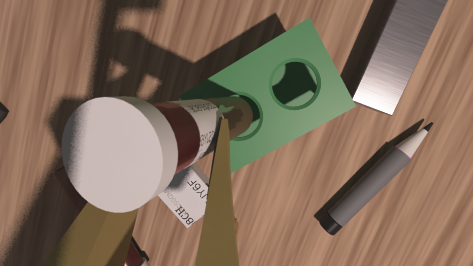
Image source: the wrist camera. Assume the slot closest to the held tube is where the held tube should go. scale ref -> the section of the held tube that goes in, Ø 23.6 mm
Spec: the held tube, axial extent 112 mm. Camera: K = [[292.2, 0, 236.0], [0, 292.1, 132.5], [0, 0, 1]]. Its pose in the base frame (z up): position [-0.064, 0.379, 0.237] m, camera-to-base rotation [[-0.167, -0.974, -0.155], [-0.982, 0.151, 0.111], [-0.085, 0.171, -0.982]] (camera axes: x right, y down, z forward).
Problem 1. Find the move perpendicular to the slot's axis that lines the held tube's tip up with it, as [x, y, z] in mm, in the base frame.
[-1.7, -1.7, 0.0]
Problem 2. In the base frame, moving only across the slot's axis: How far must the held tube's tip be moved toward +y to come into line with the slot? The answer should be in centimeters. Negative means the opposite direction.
-0.17
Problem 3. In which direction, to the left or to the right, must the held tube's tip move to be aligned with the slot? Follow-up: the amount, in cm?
0.19 cm right
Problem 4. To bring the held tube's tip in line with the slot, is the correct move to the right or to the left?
right
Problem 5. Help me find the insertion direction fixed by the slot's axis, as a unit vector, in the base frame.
[0.00, 0.00, -1.00]
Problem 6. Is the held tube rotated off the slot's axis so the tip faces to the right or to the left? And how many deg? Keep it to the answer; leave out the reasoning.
10.1° right
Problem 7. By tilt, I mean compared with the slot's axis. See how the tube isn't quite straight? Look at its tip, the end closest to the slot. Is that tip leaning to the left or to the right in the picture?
Right
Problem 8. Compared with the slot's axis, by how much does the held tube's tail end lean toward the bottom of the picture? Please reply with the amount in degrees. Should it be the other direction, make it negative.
-1.3
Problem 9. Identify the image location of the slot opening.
[238, 116]
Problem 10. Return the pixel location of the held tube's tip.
[233, 115]
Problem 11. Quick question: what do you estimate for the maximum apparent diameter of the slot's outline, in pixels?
44
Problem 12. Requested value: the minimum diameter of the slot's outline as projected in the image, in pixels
43
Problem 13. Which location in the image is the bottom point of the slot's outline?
[238, 138]
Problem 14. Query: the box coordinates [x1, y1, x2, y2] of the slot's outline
[216, 94, 259, 137]
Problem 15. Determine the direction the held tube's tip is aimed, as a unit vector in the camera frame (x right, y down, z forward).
[0.26, -0.14, 0.96]
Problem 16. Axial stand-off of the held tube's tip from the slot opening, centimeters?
Can't tell exactly when looking along the axis: about 0.30 to 2.20 cm. A side view would settle it.
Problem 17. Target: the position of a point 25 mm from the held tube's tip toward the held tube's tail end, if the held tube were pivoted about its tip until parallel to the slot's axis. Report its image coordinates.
[229, 121]
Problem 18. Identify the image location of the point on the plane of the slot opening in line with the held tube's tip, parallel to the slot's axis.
[235, 114]
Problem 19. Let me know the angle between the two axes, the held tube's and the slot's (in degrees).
10.2
